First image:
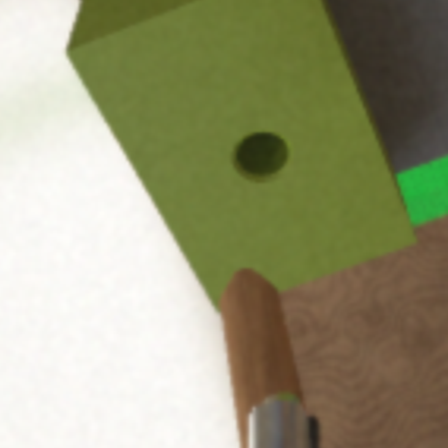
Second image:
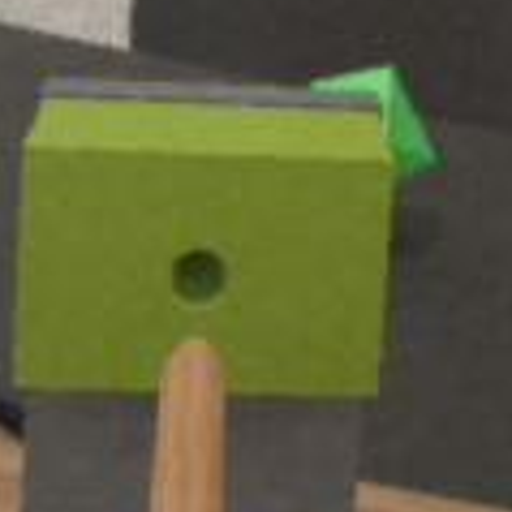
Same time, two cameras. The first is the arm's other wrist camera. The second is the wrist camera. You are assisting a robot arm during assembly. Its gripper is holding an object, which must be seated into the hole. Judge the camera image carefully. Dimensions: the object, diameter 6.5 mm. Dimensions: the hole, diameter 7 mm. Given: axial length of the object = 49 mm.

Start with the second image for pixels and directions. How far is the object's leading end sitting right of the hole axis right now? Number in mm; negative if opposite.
0.1
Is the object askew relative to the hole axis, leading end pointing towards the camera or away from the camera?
Towards
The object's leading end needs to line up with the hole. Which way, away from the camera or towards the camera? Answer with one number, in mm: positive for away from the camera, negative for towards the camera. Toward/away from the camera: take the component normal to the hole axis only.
3.4
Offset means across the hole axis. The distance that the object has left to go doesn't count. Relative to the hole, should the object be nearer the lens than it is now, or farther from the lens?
Farther
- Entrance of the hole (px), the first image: (263, 156)
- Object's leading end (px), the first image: (245, 279)
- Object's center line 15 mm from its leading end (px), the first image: (263, 375)
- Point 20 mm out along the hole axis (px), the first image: (272, 251)
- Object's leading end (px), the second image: (194, 350)
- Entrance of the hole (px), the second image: (198, 279)
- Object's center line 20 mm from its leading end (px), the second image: (187, 483)
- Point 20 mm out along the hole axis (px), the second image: (193, 364)
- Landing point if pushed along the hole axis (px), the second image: (200, 253)
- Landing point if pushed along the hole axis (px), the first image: (239, 165)
